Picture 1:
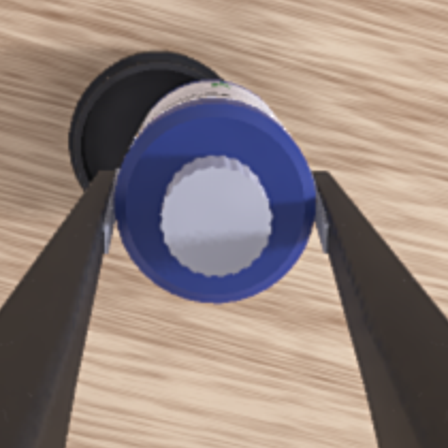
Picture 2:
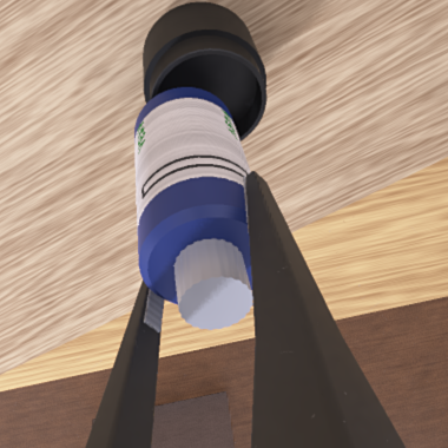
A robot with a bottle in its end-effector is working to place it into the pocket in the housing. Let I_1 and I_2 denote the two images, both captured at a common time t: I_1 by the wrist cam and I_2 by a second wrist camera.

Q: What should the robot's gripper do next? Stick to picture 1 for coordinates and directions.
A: Tilt the bottle's back end 3° right, pivoting on its leading end. Shift the bottle 1.15 cm left. Then slide it straight in.
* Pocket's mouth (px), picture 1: (159, 146)
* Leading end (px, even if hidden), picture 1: (210, 151)
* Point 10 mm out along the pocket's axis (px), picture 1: (159, 152)
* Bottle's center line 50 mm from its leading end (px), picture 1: (213, 190)
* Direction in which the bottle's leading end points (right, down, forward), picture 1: [0.00, -0.05, 1.00]
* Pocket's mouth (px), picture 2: (209, 104)
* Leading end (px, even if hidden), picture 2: (183, 129)
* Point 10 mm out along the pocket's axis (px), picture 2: (212, 119)
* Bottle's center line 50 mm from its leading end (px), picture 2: (201, 226)
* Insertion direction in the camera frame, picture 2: [-0.10, -0.58, 0.81]
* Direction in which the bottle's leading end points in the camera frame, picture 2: [-0.12, -0.54, 0.83]
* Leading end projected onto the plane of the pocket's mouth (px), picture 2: (183, 125)
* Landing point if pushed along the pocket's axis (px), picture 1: (210, 150)
